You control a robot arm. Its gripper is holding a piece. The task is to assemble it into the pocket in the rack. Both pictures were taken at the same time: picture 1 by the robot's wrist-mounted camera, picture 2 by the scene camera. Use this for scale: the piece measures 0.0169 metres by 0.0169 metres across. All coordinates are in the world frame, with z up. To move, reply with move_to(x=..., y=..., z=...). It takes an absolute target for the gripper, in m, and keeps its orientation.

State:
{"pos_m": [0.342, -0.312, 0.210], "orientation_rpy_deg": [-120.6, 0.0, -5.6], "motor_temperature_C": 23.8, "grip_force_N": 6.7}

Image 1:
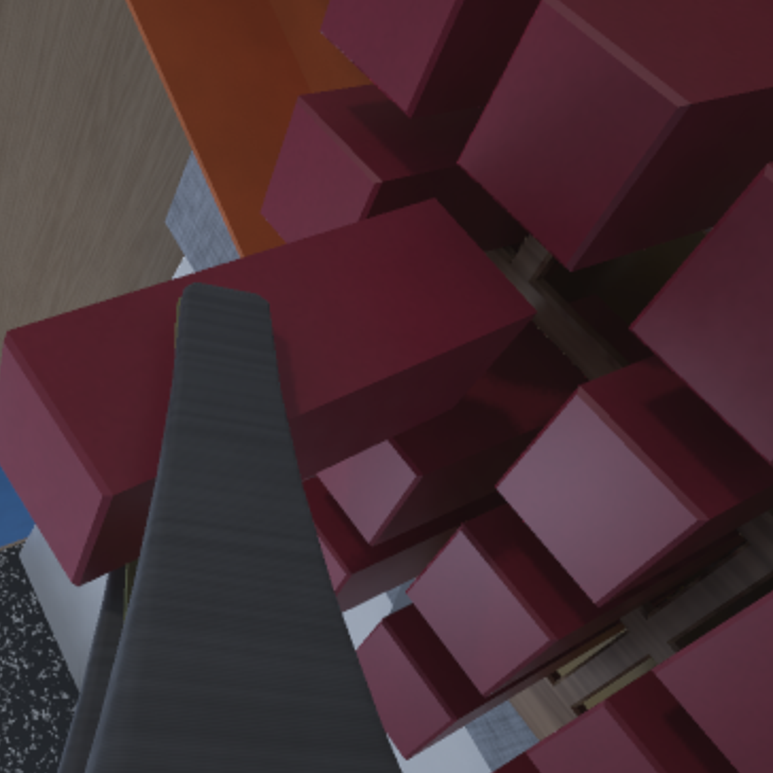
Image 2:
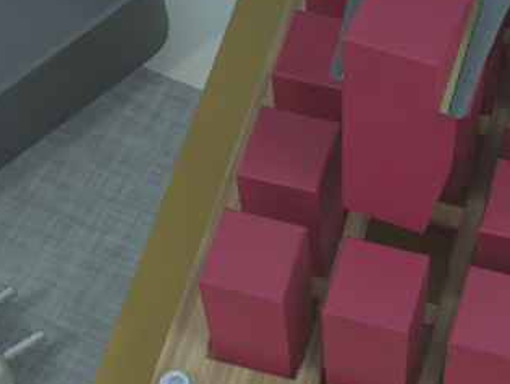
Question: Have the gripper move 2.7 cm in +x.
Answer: move_to(x=0.369, y=-0.312, z=0.210)

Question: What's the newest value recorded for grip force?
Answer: 6.7 N
